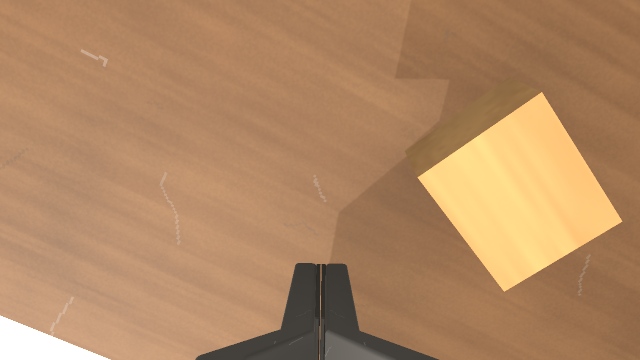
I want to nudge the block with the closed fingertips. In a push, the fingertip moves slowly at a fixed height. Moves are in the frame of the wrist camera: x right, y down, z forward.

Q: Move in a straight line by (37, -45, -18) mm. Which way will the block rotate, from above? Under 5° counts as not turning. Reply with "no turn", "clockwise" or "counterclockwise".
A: clockwise
